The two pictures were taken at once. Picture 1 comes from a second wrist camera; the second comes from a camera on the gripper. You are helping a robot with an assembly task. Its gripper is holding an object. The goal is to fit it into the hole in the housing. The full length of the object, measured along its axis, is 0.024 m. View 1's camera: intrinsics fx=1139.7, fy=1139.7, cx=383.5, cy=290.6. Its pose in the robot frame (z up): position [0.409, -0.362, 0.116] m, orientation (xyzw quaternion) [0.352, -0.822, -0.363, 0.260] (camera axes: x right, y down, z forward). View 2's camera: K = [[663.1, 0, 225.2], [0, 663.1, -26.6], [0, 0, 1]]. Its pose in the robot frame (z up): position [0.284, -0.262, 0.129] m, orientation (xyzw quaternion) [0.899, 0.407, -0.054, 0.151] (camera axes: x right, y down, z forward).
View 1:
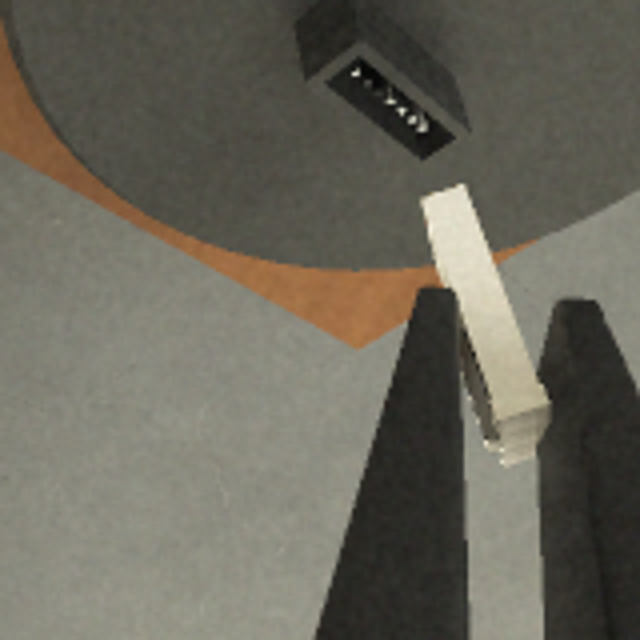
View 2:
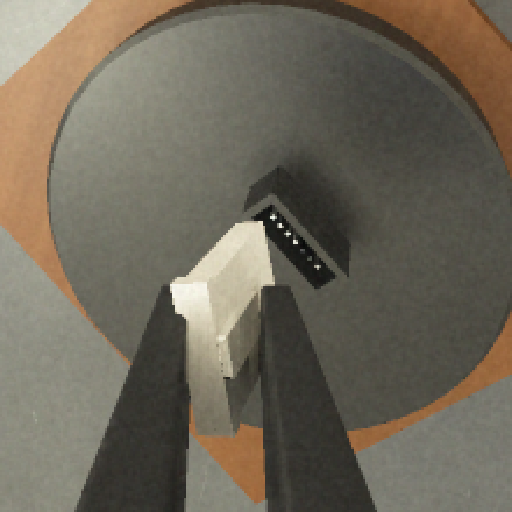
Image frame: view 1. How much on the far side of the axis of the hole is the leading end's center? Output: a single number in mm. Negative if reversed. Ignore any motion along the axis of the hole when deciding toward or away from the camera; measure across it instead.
+5
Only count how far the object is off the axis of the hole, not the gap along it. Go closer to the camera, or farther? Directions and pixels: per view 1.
Closer.
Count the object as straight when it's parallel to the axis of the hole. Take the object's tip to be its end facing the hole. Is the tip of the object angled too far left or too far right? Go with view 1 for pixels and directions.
Too far left
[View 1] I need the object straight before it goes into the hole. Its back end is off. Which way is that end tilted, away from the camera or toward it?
Away from the camera.
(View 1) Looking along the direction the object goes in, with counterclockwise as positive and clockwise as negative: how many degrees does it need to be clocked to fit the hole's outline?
28°
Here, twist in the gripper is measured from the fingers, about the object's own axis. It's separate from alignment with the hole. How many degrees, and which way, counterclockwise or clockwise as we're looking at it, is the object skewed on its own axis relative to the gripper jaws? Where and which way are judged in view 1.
11 degrees counterclockwise
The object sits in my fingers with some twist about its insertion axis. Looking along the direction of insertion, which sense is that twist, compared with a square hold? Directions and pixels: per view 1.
Counterclockwise
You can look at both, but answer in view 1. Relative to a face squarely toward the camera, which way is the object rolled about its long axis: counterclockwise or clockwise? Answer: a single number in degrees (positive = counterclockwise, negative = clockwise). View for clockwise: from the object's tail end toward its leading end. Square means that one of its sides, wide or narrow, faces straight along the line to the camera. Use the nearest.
-4
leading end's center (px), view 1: (448, 225)
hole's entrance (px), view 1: (392, 111)
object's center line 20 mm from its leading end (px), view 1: (511, 399)
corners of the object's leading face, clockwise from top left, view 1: (419, 196), (463, 182), (473, 250), (435, 263)
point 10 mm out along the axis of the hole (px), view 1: (410, 177)
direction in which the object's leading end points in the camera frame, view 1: [-0.29, -0.88, 0.39]
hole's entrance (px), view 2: (294, 247)
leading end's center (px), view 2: (260, 275)
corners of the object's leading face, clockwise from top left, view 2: (236, 222), (263, 220), (283, 330), (256, 330)
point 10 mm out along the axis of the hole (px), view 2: (286, 285)
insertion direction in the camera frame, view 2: [0.22, -0.23, 0.95]
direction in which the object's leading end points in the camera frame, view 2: [0.35, 0.00, 0.94]
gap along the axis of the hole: 14 mm
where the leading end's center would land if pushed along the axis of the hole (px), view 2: (273, 225)
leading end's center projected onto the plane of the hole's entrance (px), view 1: (423, 134)
